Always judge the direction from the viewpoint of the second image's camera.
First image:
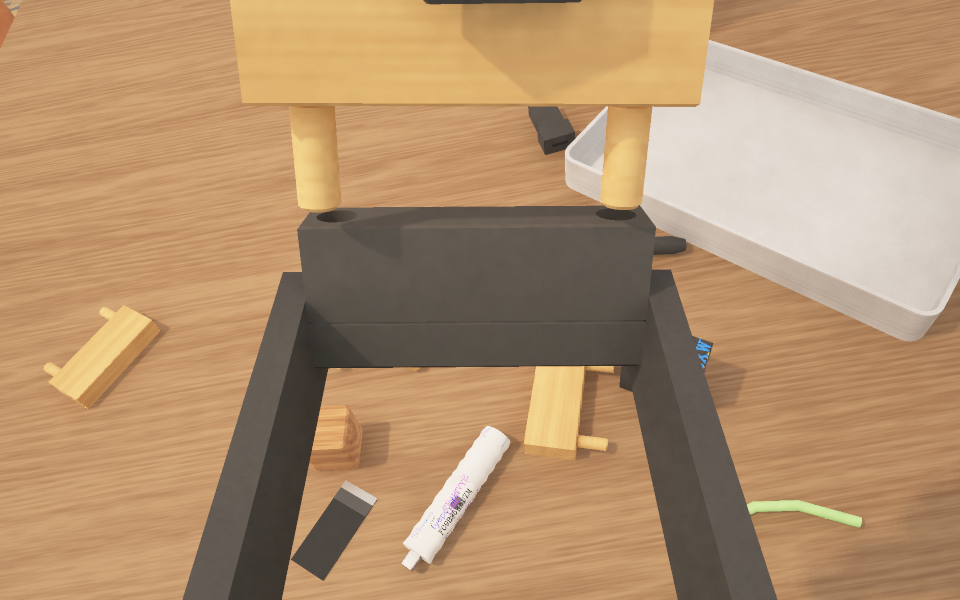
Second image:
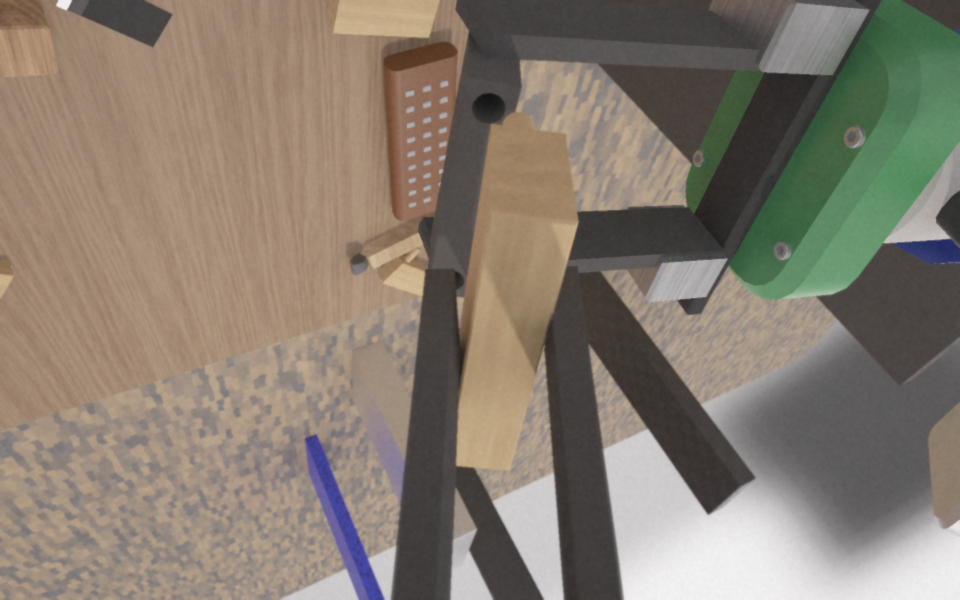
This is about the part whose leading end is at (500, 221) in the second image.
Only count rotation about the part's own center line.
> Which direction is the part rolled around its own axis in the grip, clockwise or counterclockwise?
Clockwise
